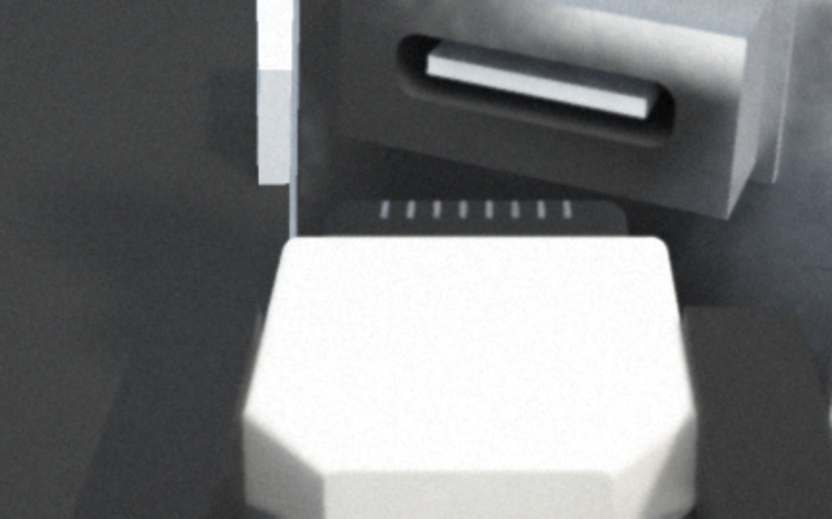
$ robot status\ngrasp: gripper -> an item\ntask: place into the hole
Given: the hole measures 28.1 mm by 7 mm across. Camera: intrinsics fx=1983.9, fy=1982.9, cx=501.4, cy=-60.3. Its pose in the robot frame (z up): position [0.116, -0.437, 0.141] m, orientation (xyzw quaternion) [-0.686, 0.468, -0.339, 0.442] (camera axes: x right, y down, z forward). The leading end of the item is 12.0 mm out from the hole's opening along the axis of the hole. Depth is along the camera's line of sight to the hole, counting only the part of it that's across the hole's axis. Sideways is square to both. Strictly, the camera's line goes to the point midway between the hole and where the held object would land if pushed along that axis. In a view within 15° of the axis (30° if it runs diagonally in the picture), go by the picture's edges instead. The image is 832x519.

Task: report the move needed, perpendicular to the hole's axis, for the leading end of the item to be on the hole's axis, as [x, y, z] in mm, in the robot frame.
[0.0, -0.8, 9.2]
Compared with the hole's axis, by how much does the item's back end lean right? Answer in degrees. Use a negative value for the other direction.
14
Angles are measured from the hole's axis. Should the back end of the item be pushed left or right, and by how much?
Left, 14°
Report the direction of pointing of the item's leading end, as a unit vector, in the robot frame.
[0.94, 0.33, -0.10]
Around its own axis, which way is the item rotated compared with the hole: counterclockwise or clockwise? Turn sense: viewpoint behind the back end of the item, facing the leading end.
Counterclockwise
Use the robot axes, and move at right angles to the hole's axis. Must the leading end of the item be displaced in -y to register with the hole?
Yes
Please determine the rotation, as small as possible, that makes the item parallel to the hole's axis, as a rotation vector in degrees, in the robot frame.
[0, -6, -19]
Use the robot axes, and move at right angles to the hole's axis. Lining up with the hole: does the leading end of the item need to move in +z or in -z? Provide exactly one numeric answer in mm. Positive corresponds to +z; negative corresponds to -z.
9
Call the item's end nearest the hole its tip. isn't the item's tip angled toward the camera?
no
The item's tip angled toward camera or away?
away
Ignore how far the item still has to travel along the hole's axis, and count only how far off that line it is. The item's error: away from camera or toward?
Away from the camera.
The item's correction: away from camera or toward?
Toward the camera.
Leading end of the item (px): (476, 230)
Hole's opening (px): (532, 89)
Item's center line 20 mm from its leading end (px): (473, 335)
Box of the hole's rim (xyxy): [395, 35, 674, 144]
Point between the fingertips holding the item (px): (472, 357)
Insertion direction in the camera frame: [0.33, -0.34, 0.88]
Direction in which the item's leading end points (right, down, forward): [0.00, -0.29, 0.96]
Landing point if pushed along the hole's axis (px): (519, 172)
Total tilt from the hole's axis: 20°
